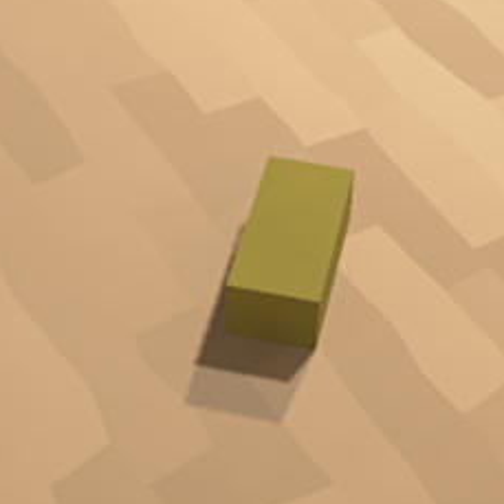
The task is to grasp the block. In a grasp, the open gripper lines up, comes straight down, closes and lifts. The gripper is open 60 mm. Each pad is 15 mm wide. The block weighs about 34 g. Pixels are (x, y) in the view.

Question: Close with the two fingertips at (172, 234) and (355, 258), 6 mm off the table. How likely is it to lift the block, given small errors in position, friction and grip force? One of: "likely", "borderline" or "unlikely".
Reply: likely
